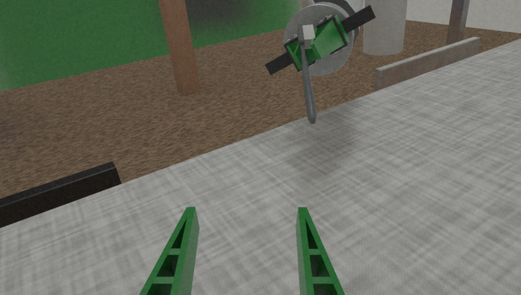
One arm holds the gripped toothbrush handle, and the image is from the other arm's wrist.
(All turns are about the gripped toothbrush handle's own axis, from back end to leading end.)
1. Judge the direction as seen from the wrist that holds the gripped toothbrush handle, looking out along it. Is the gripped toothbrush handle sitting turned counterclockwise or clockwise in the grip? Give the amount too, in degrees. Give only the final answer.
counterclockwise, 28°

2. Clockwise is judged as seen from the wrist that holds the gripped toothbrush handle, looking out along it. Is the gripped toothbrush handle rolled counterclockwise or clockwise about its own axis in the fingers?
counterclockwise

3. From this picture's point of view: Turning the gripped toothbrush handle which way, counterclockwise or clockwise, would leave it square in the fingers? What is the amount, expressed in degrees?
counterclockwise, 28°
